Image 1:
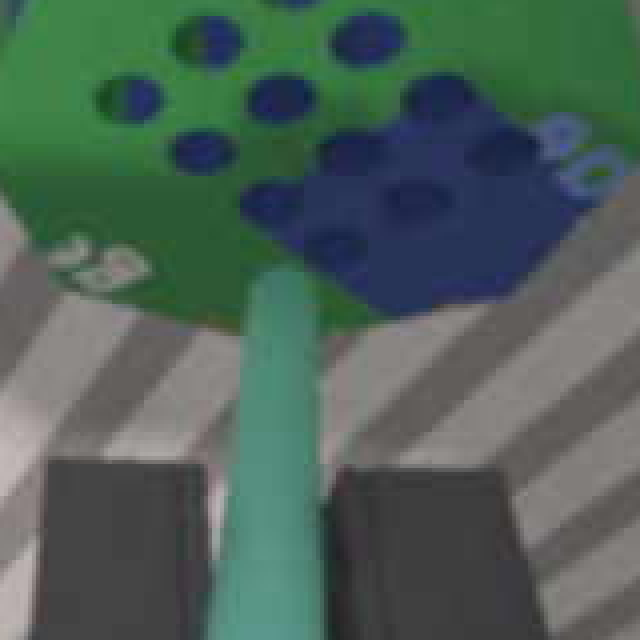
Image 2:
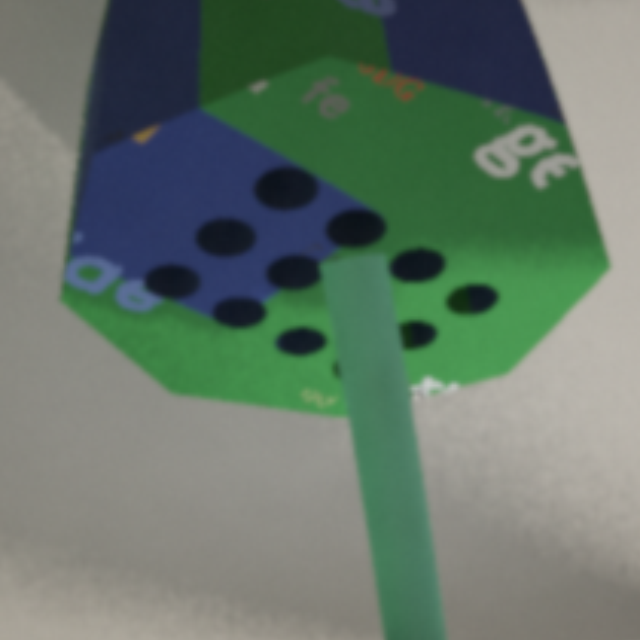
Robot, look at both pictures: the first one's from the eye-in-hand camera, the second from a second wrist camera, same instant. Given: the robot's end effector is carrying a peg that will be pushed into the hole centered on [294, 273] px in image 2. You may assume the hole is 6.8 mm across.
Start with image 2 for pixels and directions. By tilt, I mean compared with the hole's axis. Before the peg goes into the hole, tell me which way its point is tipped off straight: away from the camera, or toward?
Toward
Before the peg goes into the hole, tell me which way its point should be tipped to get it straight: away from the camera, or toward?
Away
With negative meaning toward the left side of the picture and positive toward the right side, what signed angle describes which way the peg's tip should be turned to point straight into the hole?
+6°
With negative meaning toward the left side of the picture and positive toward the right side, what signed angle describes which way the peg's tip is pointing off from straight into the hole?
-6°
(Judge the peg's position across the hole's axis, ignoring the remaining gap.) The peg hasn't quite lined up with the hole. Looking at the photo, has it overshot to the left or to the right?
It has overshot to the right.
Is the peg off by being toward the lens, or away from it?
Toward the lens, 12.1 mm.
